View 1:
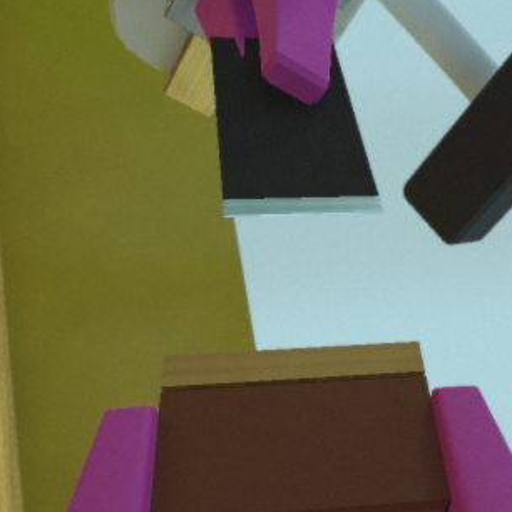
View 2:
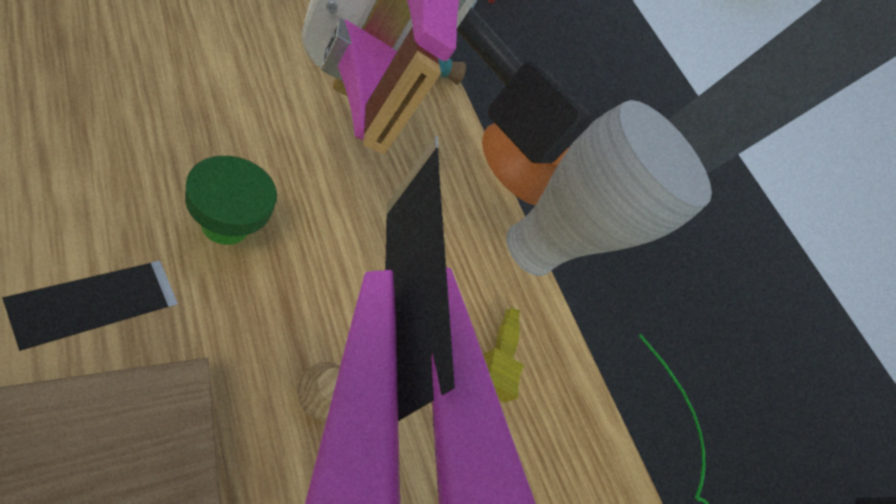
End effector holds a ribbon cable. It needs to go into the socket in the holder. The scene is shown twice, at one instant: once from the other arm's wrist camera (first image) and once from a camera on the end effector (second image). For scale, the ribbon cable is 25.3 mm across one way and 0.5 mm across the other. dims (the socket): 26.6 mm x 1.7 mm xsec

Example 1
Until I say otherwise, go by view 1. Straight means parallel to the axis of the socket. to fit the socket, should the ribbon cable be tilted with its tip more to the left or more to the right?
left

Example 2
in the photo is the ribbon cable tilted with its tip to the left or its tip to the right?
right

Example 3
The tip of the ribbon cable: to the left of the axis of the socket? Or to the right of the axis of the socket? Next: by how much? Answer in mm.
Right, 3.2 mm

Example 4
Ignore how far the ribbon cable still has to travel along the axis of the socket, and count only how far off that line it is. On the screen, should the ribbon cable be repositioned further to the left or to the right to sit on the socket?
It should be repositioned further to the left.

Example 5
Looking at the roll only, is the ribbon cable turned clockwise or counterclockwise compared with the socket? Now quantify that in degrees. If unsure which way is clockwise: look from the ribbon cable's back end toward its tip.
Counterclockwise, 3°

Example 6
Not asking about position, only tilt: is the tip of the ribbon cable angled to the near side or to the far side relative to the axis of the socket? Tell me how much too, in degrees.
0°

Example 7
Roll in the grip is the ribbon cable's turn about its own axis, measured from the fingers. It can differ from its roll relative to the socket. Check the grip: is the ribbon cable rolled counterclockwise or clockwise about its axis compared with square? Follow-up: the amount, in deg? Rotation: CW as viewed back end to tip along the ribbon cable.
Clockwise, 30°
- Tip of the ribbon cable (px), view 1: [305, 214]
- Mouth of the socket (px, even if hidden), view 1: [294, 367]
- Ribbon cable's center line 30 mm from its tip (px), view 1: [286, 111]
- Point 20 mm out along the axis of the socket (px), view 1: [288, 264]
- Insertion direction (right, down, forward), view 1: [0.11, 0.78, -0.62]
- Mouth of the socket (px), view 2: [399, 111]
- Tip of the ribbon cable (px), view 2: [410, 172]
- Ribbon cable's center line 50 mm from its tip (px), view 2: [412, 366]
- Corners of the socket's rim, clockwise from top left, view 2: [421, 73], [426, 76], [380, 144], [375, 142]
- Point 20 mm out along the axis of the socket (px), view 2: [401, 153]
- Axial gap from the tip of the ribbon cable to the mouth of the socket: 31.3 mm
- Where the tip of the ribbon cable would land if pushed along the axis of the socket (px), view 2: [405, 103]
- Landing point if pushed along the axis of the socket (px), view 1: [319, 364]

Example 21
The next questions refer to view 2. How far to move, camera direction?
2.6 mm away from the camera.

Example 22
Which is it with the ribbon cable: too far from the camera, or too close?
Too close to the camera, 2.6 mm.
